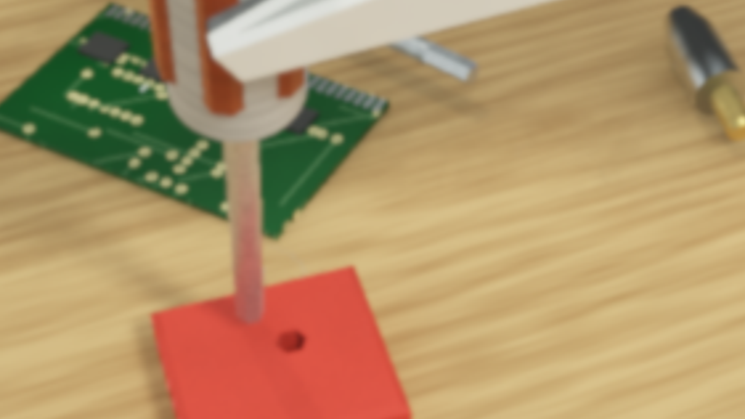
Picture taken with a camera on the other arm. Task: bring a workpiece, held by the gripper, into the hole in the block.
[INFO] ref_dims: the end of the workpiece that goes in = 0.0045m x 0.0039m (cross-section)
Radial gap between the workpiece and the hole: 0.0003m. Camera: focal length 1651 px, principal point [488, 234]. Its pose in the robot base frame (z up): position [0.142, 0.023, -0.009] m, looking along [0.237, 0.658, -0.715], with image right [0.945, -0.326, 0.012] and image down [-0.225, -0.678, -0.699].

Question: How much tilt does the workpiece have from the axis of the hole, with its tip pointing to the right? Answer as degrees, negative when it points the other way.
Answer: -2
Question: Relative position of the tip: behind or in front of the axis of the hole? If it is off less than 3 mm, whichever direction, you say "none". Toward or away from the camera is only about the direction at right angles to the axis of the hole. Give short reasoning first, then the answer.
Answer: Tip at [250, 312], hole at [291, 341]
Gap along the axis ≈ 3.3 mm
Pushed straight in, it lands at [252, 326]
Its miss has a component of 19.3 px away from the viewer
Scale that way ≈ 4.84 px/mm
Offset = 19.3 / 4.84 = 4.0 mm
Final answer: behind
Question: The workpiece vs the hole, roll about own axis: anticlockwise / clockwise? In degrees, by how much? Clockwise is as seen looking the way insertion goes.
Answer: Unclear from this view: probably between 7° clockwise and 21° anticlockwise. I'd look again from closer, or from another side.
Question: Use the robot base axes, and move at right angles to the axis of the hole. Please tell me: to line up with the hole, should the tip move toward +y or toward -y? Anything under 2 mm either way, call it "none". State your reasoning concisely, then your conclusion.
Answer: Move to the right ≈ 5.7 mm, along [0.99, -0.15, 0.00]
Move away from the viewer ≈ -4.0 mm, along [0.15, 0.99, 0.00]
y: 5.7 × -0.15 + -4.0 × 0.99 = -4.8 mm
Final answer: -y
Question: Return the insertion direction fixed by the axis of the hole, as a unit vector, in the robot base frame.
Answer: [0.00, 0.00, -1.00]
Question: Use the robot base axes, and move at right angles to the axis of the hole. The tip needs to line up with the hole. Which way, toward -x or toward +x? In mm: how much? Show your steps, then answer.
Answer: Move to the right ≈ 5.7 mm, along [0.99, -0.15, 0.00]
Move away from the viewer ≈ -4.0 mm, along [0.15, 0.99, 0.00]
x: 5.7 × 0.99 + -4.0 × 0.15 = 5.0 mm
Final answer: 5.0 mm +x
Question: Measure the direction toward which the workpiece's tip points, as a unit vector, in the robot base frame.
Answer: [0.00, 0.28, -0.96]
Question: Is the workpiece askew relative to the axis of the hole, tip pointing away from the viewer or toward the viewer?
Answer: away
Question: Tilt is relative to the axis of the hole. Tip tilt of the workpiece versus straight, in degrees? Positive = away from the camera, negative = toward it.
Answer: +16°
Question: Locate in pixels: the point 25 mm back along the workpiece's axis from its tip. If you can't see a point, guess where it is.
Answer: [245, 235]
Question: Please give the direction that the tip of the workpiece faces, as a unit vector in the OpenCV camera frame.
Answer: [-0.10, 0.48, 0.87]
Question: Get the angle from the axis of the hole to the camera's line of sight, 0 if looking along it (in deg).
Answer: 41
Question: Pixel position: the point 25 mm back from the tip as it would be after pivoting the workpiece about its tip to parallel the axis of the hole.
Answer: [234, 197]
